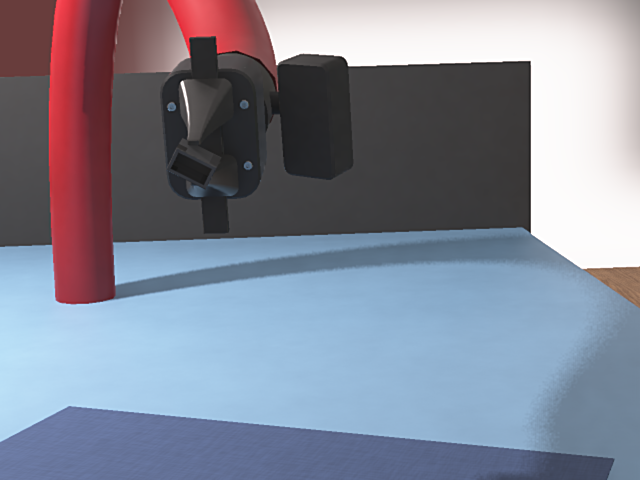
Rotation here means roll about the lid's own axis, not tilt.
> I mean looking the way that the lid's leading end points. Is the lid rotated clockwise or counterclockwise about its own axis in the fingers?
counterclockwise
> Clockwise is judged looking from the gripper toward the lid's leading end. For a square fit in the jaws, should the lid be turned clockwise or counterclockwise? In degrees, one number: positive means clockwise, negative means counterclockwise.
29
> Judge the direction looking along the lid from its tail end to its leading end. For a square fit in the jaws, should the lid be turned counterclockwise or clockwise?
clockwise
